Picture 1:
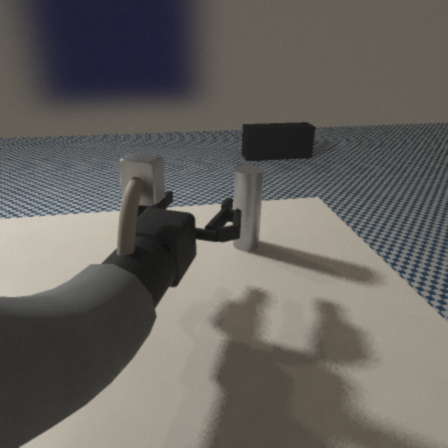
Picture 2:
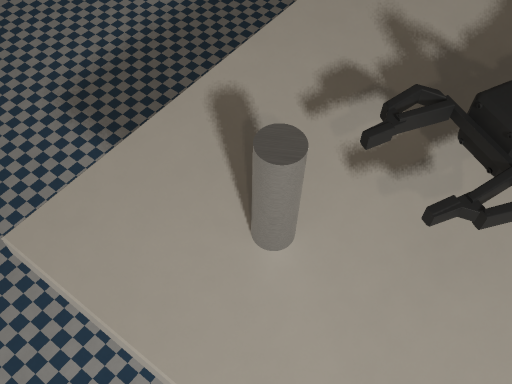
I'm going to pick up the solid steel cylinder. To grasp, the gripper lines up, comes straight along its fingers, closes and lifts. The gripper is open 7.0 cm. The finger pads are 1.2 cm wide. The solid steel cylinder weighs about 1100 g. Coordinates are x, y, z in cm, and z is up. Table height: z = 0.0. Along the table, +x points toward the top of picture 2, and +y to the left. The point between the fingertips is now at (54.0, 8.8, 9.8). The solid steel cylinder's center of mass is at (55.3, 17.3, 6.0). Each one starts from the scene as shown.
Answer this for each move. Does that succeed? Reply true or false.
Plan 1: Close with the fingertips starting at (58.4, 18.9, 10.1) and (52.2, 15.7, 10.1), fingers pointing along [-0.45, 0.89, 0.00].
true
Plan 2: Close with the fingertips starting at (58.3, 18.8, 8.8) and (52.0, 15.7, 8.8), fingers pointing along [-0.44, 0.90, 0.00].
true
